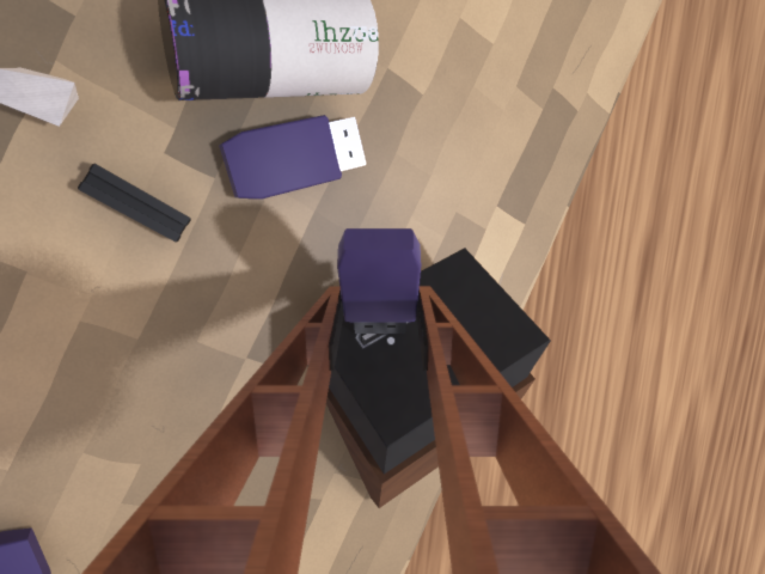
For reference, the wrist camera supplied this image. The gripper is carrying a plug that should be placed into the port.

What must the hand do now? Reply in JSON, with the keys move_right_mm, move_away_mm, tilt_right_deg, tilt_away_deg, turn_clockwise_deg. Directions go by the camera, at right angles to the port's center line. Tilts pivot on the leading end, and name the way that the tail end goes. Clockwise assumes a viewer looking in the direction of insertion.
{"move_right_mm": 0.1, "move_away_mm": 0.0, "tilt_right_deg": 2, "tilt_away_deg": 1, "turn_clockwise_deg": -33}

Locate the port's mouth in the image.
(380,327)

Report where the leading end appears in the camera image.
(380,326)

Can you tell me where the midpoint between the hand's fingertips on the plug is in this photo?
(380,296)

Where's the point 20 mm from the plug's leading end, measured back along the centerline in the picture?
(379,288)

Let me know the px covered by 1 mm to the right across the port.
3.6

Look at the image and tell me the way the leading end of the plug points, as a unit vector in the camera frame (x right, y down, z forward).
[0.00, 0.53, 0.85]

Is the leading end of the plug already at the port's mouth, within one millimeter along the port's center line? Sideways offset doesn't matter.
Yes

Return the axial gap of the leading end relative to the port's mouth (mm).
0.4

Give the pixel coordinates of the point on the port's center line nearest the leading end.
(380,326)

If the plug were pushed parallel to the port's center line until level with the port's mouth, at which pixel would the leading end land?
(380,327)

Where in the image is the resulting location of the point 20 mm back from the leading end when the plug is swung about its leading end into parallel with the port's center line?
(382,287)
